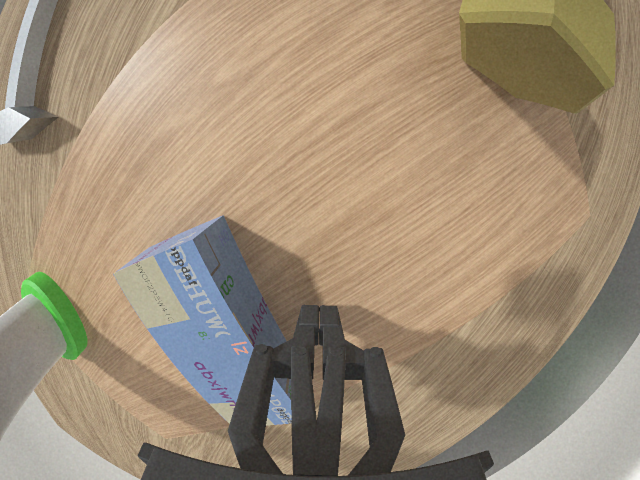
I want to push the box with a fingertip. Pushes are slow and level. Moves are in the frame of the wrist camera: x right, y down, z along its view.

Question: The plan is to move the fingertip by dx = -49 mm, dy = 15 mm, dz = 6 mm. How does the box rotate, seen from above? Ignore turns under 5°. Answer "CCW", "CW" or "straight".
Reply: straight

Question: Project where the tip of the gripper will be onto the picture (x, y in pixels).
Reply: (231, 335)

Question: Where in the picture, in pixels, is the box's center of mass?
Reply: (223, 342)

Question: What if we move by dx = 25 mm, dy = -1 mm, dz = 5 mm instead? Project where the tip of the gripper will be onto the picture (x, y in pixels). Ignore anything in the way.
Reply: (367, 311)

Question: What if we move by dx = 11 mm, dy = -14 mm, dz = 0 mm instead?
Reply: (341, 287)

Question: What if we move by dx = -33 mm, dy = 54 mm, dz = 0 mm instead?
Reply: (261, 401)

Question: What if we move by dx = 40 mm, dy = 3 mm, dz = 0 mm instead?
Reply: (396, 318)
